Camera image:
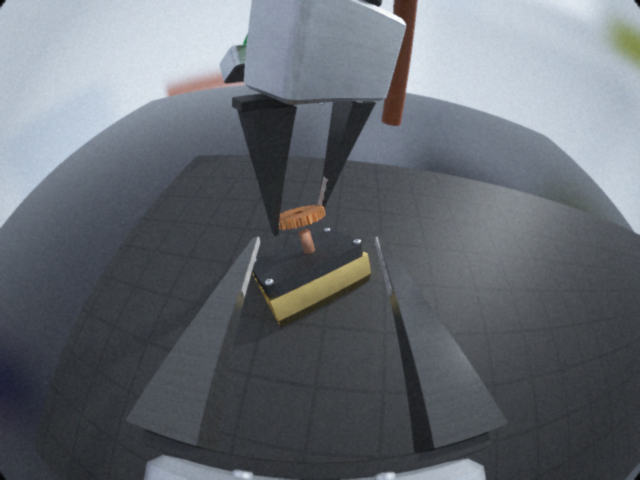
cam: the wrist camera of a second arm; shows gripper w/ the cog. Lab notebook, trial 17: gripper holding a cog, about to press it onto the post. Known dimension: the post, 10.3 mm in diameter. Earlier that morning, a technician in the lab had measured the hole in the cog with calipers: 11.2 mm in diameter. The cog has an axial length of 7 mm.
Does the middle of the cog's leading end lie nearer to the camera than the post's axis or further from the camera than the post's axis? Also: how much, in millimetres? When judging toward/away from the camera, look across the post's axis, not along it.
Can't tell exactly from this view: probably between 3 mm nearer and 9 mm further. A closer look or another angle would help.

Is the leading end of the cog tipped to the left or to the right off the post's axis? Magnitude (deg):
1° left

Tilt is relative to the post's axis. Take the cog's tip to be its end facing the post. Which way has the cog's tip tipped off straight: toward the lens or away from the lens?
Toward the lens, by 2°.

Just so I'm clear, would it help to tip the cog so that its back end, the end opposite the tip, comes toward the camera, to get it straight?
Yes

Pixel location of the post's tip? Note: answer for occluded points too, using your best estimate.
(304, 231)

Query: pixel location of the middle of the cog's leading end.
(299, 220)

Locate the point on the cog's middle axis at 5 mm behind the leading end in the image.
(298, 215)

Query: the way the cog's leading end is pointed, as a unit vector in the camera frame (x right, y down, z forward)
[0.22, 0.92, 0.32]

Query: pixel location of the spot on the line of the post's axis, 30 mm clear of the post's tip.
(295, 200)

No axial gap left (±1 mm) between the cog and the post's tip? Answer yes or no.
No

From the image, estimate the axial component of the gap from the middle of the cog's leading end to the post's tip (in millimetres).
10

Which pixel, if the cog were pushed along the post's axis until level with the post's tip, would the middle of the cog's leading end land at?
(302, 230)

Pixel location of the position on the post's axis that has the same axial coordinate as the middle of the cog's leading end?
(301, 221)
